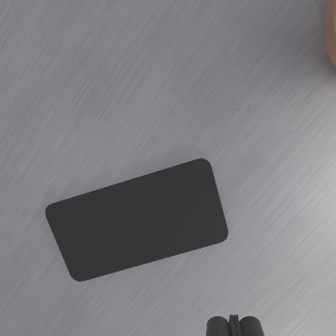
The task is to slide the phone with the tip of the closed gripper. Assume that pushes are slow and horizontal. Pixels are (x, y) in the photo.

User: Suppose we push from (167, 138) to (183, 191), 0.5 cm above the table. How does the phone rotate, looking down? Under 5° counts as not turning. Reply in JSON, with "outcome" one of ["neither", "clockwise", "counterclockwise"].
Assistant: {"outcome": "clockwise"}
